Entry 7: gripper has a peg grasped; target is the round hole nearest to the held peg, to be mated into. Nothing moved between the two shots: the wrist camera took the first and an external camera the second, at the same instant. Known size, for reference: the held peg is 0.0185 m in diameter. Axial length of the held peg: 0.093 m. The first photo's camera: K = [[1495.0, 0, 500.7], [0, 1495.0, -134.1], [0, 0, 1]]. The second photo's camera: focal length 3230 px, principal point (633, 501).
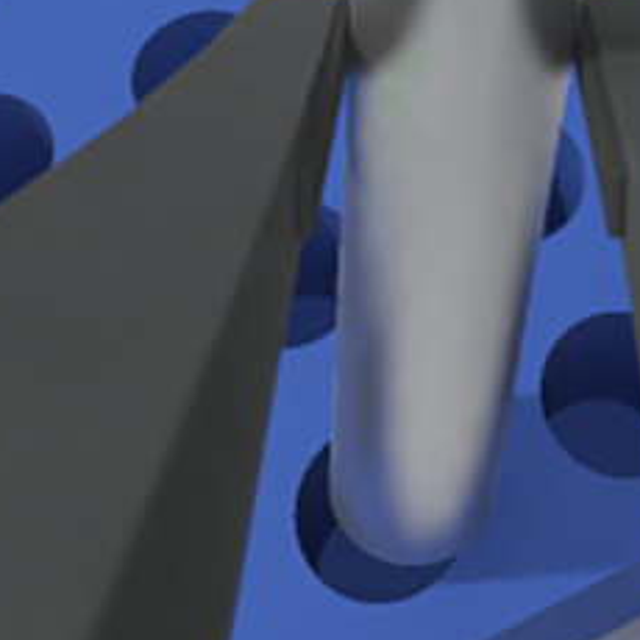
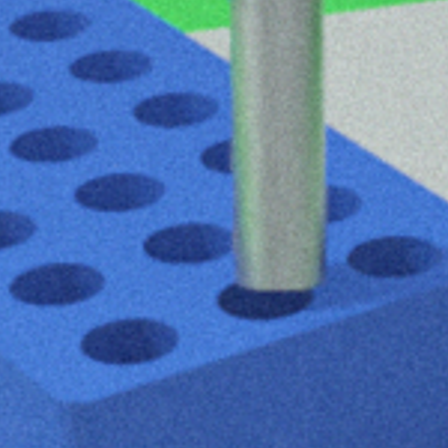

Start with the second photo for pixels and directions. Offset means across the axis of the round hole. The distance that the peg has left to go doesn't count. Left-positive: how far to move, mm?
3 mm
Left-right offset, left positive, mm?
-3 mm
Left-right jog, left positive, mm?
3 mm
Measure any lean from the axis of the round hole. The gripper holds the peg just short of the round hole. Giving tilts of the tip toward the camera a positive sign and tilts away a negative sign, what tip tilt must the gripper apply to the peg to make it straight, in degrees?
-15°
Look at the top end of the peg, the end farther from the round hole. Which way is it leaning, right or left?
Right
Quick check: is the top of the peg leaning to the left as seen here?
No.
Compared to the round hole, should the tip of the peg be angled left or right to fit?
Right.
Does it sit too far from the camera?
Yes.
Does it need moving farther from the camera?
No.
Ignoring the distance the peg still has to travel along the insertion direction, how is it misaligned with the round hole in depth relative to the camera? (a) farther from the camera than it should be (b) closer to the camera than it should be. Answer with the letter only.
a
